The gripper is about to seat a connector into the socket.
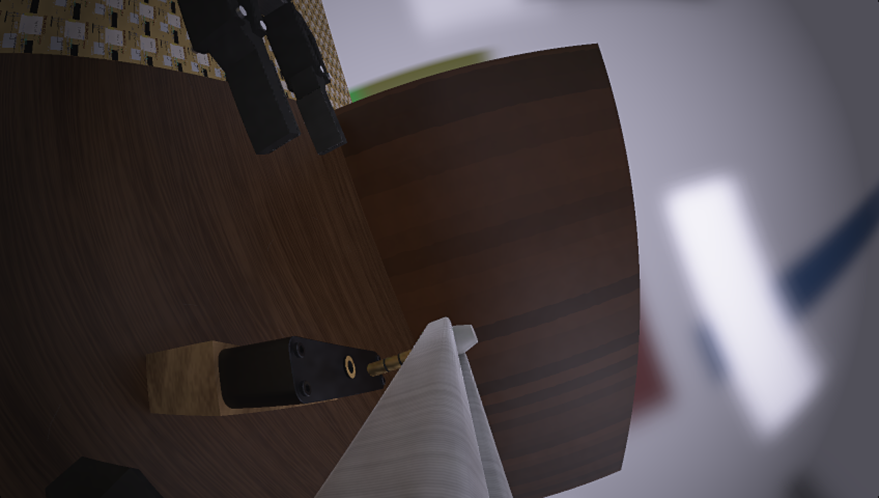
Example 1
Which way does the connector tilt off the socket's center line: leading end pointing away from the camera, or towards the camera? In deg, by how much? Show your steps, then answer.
If it were straight, the connector would be seen about 71° from end-on
It's seen about 65° from end-on
Its back end leans 71 - 65 = 6° towards the camera, so its leading end points away from the camera
So: away, 6°
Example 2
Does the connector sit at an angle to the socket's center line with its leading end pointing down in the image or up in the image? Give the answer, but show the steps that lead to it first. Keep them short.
Leading end at (369, 370)
50 mm back along its center line: (470, 334)
If it were straight, that would be at (474, 346)
The difference has a component of 12.6 px up in the image
At about 2.25 px/mm, that's 12.6 / 2.25 = 5.6 mm
Its back end leans asin(5.6 / 50) = 6° that way, so its leading end points down in the image
So: down
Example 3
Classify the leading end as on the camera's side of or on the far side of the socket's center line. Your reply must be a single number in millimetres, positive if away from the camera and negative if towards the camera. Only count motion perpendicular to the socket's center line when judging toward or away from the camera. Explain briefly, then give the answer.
Leading end at (369, 370), socket at (350, 366)
Gap along the axis ≈ 10.5 mm
Pushed straight in, it lands at (349, 374)
Its miss has a component of 2.9 px towards the camera
Scale that way ≈ 0.78 px/mm
Offset = 2.9 / 0.78 = 3.7 mm
So: -3.7
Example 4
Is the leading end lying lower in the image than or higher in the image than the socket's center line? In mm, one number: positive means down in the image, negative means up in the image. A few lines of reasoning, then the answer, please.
Leading end at (369, 370), socket at (350, 366)
Gap along the axis ≈ 10.5 mm
Pushed straight in, it lands at (349, 374)
Its miss has a component of 7.1 px down in the image
Scale that way ≈ 2.06 px/mm
Offset = 7.1 / 2.06 = 3.4 mm
So: 3.4
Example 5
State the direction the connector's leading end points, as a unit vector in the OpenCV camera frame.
[-0.92, 0.39, 0.09]
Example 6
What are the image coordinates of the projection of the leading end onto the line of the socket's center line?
(370, 363)
